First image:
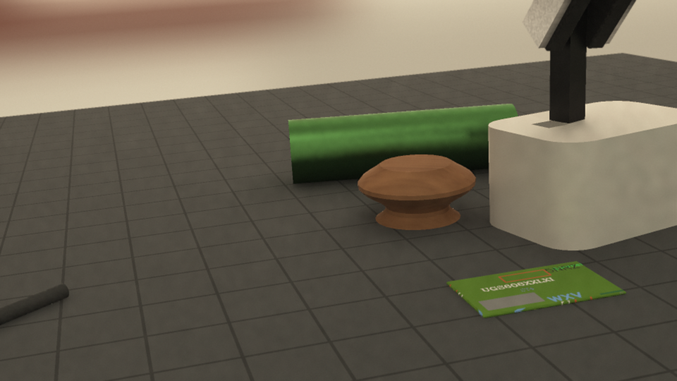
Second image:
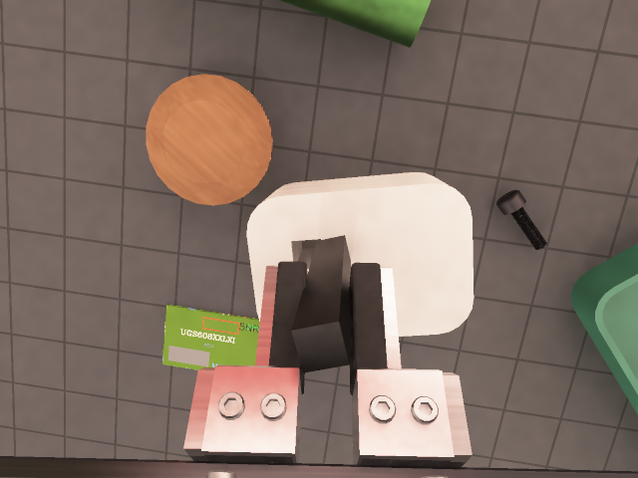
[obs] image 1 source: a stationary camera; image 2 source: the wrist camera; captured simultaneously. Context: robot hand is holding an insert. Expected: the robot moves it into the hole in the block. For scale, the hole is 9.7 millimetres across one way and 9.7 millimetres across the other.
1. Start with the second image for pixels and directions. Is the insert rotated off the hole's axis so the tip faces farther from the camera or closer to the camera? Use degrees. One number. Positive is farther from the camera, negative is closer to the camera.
-1
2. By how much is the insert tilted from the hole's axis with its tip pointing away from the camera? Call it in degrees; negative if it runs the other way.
-1
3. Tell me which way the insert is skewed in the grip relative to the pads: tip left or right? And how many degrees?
3 degrees right
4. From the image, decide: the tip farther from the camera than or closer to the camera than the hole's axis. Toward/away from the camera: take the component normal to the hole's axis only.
closer
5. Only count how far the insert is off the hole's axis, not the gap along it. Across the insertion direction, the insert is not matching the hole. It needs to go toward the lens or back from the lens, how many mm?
Back from the lens, 3.2 mm.
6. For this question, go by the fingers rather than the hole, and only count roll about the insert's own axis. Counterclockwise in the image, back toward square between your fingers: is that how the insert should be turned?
No
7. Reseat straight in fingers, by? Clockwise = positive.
+14°
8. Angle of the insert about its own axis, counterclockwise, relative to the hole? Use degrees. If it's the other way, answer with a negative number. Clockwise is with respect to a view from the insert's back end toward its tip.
8
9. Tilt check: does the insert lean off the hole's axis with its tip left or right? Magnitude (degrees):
0 degrees
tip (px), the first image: (567, 119)
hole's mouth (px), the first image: (550, 124)
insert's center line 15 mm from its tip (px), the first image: (567, 79)
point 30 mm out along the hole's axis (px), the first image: (550, 41)
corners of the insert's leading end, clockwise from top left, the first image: (549, 120), (565, 115), (585, 119), (569, 123)
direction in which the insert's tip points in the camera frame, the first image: [0.06, 0.96, 0.29]
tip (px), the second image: (334, 251)
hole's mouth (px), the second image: (307, 254)
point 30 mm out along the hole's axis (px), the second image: (297, 285)
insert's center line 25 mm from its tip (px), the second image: (330, 277)
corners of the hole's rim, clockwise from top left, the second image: (291, 241), (321, 239), (323, 267), (294, 269)
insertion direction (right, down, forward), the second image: [0.06, -0.23, 0.97]
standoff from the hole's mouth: 0.3 mm
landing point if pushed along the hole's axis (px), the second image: (334, 251)
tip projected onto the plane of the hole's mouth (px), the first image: (567, 120)
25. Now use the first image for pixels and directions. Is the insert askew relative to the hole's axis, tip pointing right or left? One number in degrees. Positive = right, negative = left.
0
